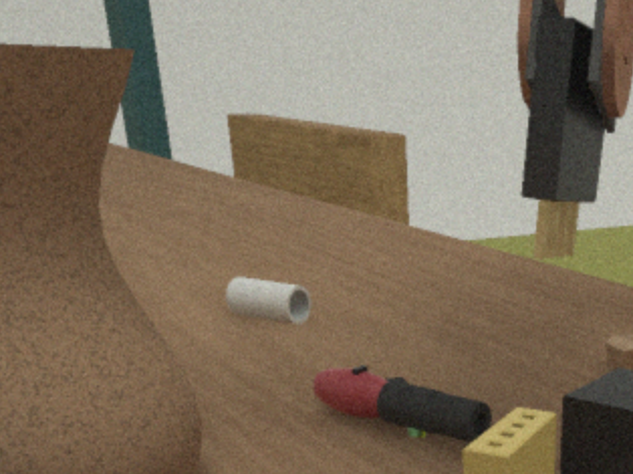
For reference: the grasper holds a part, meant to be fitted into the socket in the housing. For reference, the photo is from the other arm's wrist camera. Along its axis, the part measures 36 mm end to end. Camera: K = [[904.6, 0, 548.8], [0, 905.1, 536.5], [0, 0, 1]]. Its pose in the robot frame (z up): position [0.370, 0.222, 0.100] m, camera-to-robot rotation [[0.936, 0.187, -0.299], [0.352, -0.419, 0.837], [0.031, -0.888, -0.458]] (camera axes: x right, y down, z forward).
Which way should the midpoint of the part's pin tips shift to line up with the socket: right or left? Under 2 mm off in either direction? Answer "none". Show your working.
Tip at [554, 256], socket at [512, 429]
Gap along the axis ≈ 27.4 mm
Pushed straight in, it lands at [549, 404]
Its miss has a component of 36.5 px right
Scale that way ≈ 5.42 px/mm
Offset = 36.5 / 5.42 = 6.7 mm
Answer: left
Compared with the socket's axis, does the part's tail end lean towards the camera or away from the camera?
away
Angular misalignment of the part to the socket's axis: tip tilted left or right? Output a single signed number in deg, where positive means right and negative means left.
-5
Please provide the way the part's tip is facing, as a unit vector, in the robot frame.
[-0.04, -0.11, -0.99]
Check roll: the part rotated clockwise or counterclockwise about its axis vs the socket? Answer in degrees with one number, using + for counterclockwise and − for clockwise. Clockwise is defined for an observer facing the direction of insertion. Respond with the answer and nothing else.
0
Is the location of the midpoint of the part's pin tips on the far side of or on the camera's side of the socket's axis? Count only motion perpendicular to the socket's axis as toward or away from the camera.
far side
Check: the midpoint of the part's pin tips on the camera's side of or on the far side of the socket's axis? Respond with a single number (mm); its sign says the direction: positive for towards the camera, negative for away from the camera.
-13.9
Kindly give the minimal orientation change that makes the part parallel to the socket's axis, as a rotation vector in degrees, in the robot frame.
[6, -3, 0]
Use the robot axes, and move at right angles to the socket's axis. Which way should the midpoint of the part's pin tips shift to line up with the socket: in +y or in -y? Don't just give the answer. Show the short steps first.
Move right ≈ -6.7 mm, along [0.93, 0.36, 0.00]
Move away from the camera ≈ -13.9 mm, along [-0.36, 0.93, 0.00]
y: -6.7 × 0.36 + -13.9 × 0.93 = -15.3 mm
Answer: -y
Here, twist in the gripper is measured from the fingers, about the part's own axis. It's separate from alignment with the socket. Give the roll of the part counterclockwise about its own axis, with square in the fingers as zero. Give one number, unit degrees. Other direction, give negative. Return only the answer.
-8
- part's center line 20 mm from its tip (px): [567, 134]
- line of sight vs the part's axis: 85°
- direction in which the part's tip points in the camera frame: [-0.11, 0.92, 0.38]
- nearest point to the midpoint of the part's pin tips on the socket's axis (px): [514, 271]
